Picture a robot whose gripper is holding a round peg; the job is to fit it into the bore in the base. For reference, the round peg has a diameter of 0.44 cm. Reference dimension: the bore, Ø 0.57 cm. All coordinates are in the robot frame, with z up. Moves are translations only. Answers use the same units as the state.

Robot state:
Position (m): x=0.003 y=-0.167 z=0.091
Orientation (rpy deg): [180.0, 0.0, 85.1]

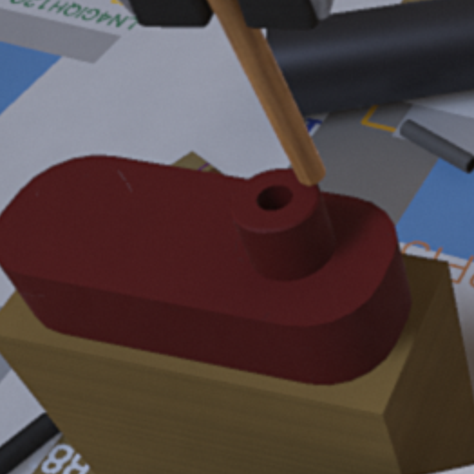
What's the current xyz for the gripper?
x=0.003 y=-0.167 z=0.091
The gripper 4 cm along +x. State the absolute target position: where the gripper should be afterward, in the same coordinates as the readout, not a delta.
x=0.043 y=-0.167 z=0.091
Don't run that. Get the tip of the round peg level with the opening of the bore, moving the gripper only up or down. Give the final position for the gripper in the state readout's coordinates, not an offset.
x=0.003 y=-0.167 z=0.088
